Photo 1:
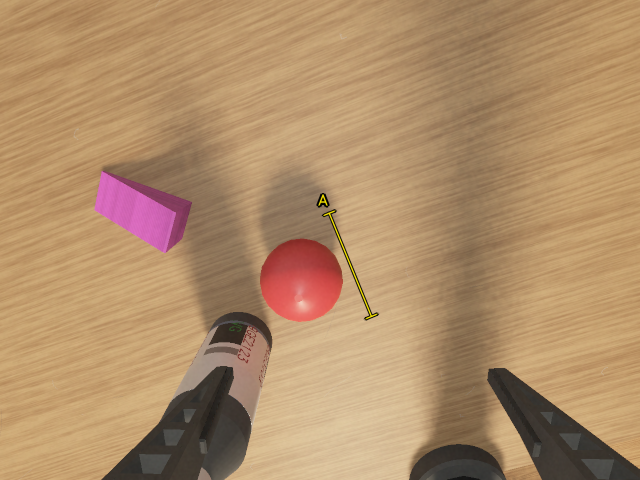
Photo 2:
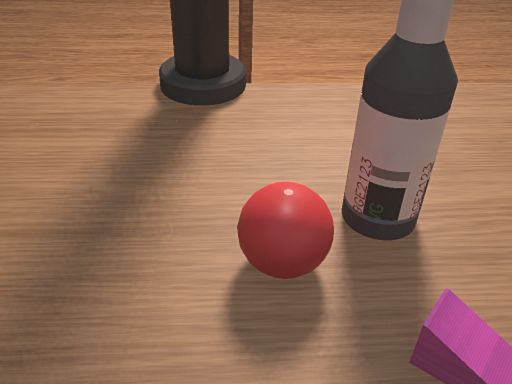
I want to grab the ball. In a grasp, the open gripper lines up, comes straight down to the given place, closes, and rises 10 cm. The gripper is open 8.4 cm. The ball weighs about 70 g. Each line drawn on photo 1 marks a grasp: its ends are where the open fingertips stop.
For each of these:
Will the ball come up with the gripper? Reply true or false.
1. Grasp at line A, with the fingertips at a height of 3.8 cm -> false
